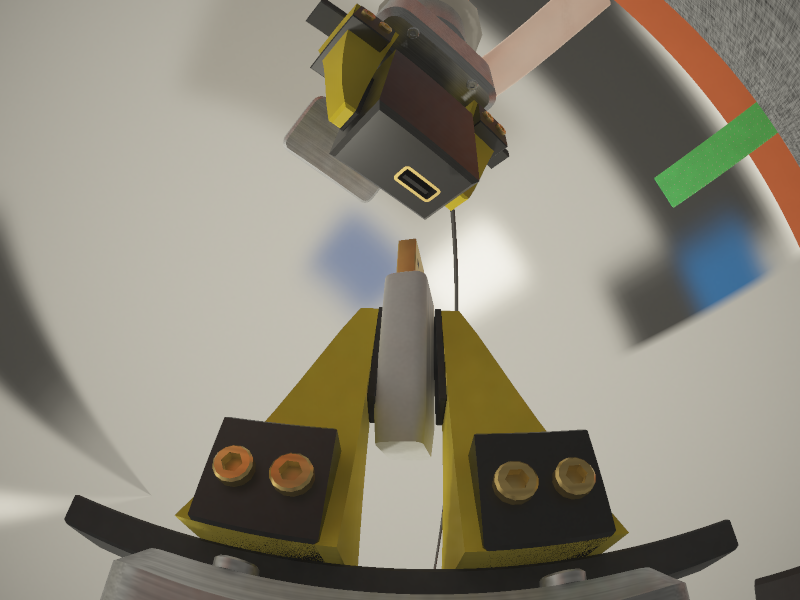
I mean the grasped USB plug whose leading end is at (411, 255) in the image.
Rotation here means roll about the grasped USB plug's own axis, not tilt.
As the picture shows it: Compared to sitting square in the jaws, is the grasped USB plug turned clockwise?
No

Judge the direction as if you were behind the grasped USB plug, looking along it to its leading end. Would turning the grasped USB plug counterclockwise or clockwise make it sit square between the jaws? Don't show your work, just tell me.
Clockwise
